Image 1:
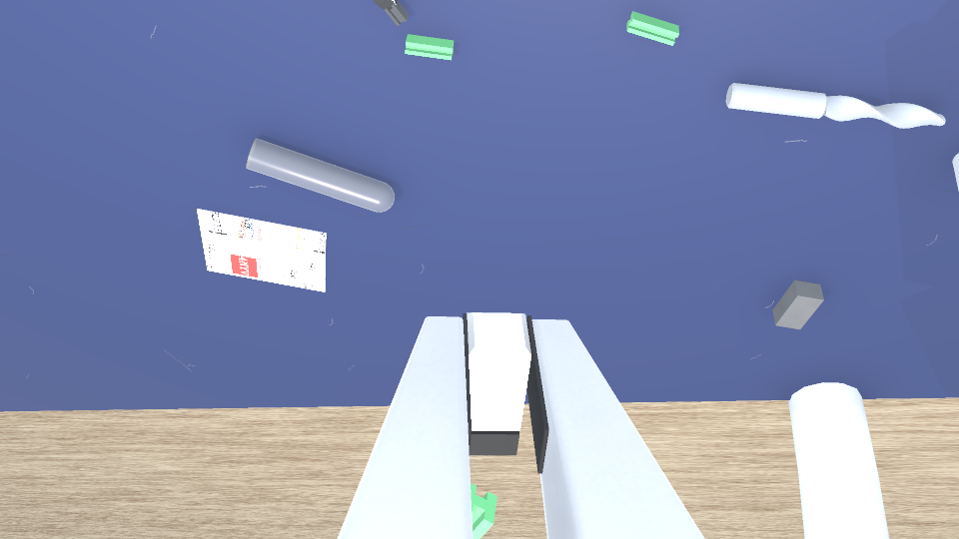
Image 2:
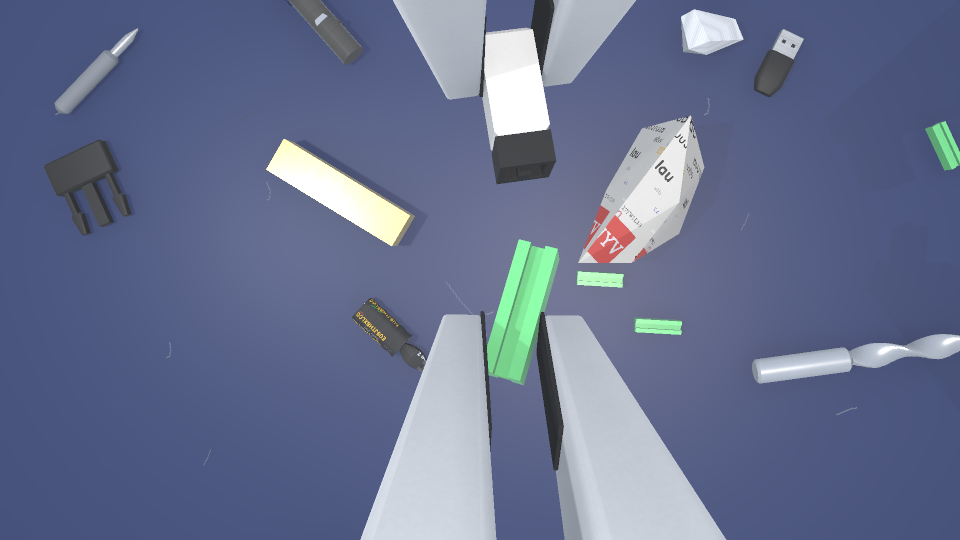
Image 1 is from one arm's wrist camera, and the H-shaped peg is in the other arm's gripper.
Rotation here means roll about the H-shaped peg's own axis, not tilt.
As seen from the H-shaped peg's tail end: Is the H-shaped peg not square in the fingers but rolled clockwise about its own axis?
no
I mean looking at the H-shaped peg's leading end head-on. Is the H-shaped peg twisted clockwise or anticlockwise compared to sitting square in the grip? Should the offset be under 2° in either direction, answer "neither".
clockwise
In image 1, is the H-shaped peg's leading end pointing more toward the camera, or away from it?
toward
